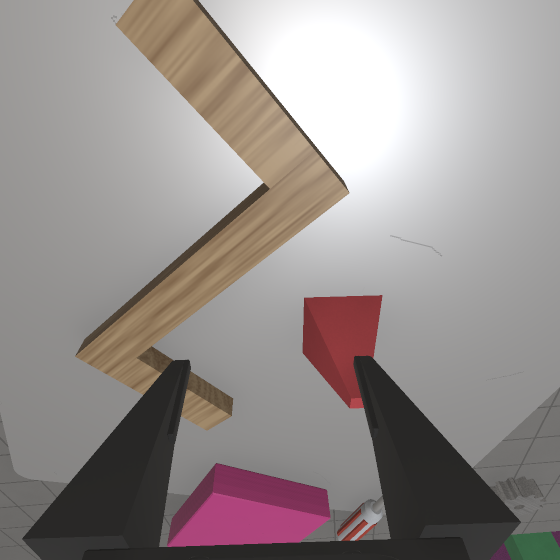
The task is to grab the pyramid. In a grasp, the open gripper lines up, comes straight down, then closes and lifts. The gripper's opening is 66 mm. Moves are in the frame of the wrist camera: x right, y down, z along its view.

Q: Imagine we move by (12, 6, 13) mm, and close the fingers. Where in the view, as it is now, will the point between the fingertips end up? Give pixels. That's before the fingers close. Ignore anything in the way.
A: (301, 367)

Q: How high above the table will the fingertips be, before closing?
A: 28 mm

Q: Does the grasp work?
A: Yes.

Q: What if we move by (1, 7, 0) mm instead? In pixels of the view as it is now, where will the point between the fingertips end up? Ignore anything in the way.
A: (273, 377)

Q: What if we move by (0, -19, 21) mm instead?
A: (273, 309)

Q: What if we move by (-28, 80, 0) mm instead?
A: (203, 559)

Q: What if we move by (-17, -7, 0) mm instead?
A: (230, 345)

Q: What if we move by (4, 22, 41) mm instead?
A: (281, 387)

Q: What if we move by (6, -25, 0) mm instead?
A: (287, 299)

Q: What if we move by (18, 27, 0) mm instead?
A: (317, 428)
